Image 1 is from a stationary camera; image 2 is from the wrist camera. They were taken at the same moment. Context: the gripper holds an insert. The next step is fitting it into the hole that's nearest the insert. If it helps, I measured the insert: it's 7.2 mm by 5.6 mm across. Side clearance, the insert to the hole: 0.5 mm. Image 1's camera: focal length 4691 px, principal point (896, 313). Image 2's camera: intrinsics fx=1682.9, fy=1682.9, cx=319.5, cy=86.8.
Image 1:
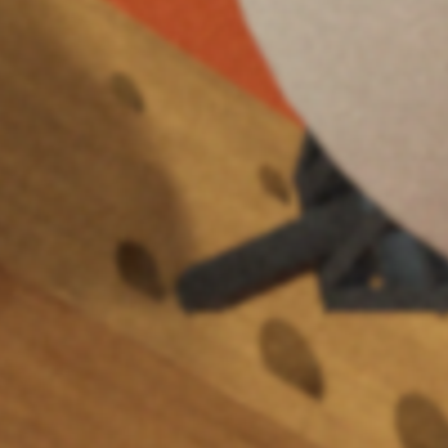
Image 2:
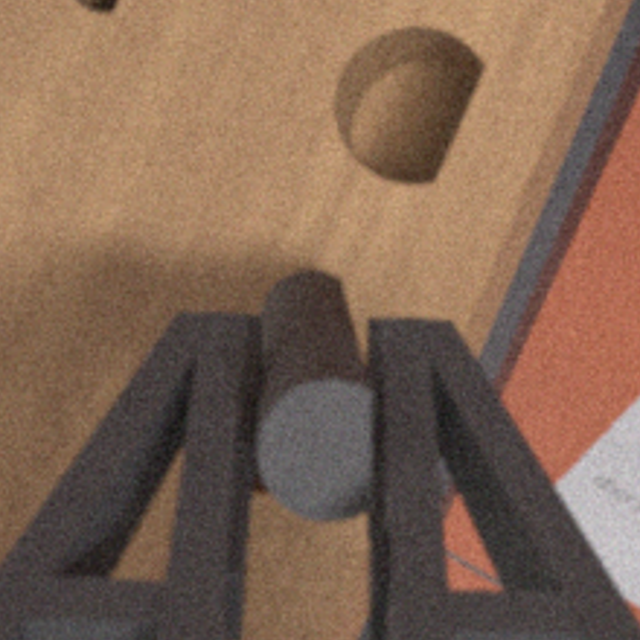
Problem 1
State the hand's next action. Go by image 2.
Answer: Tilt the insert's rear end 9° to the left and 15° toward the top of the picture, pivoting on its tip. Twist it 24° clockwise, as seen from its rear end. Move the insert 3.2 mm to the left and 7.5 mm toward the bottom of the picture. Then slide it straight in.

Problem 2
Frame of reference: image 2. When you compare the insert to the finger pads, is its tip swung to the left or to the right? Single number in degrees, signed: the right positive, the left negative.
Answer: -2

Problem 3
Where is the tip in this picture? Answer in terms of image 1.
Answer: (201, 296)

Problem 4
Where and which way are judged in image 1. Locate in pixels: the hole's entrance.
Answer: (141, 273)

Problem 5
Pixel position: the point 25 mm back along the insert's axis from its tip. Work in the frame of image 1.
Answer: (345, 231)

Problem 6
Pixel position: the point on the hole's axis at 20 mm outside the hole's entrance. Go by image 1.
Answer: (280, 192)

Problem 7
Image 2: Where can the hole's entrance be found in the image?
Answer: (268, 432)

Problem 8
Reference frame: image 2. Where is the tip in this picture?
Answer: (311, 321)

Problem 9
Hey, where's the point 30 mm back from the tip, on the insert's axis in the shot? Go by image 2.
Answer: (328, 438)

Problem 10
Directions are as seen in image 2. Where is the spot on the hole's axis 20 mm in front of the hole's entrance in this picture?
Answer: (213, 430)

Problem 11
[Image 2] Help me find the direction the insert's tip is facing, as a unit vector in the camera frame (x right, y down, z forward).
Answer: [-0.03, -0.06, 1.00]

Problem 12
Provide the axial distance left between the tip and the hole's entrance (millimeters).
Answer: 1.5 mm

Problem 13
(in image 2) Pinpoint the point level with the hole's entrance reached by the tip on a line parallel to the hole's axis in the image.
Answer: (314, 322)

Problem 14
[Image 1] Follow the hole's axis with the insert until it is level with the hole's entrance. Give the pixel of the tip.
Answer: (191, 301)
